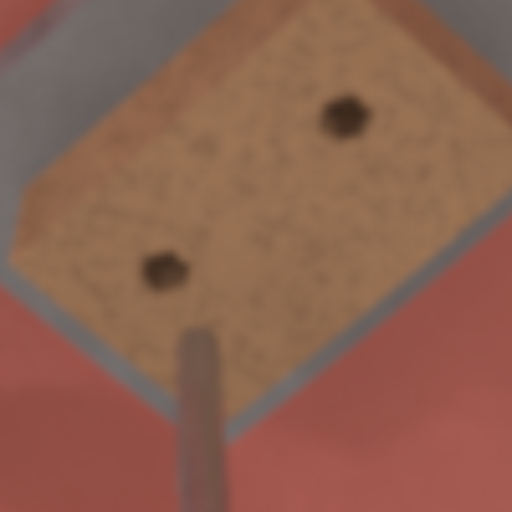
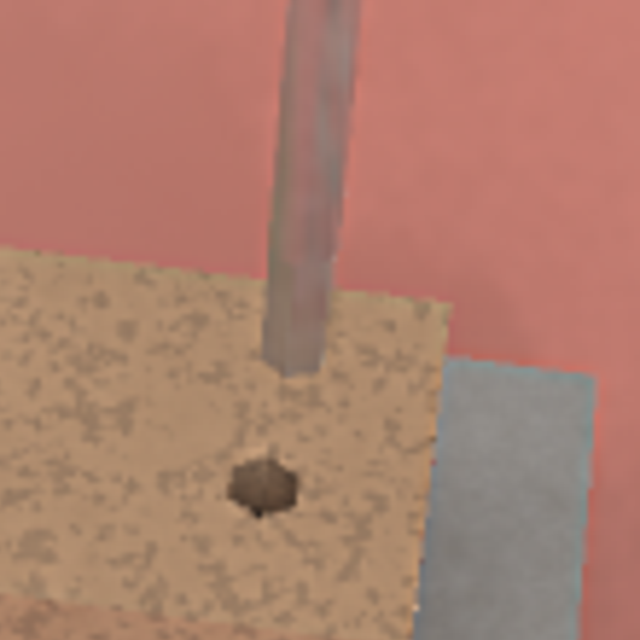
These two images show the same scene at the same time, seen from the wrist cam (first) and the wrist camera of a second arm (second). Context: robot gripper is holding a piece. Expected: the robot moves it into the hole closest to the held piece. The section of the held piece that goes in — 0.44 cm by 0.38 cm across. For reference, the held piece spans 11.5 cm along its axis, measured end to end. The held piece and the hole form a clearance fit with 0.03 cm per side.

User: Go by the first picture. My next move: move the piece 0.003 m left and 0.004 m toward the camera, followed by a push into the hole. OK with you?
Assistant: No. Twist the piece 7 deg counterclockwise, as seen from its back end. Then make that move, and slide it straight in.
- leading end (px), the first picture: (197, 341)
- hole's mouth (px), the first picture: (165, 274)
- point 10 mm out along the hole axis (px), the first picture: (164, 325)
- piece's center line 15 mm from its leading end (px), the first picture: (201, 430)
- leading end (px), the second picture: (293, 357)
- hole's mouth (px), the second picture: (263, 481)
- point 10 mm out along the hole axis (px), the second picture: (271, 372)
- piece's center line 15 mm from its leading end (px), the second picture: (309, 180)
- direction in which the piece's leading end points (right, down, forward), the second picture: [-0.04, 0.77, 0.64]
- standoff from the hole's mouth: 0.006 m
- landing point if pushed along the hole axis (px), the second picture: (288, 420)
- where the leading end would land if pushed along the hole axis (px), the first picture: (197, 311)

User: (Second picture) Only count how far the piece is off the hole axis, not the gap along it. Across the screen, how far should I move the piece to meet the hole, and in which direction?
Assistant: 1 mm to the left
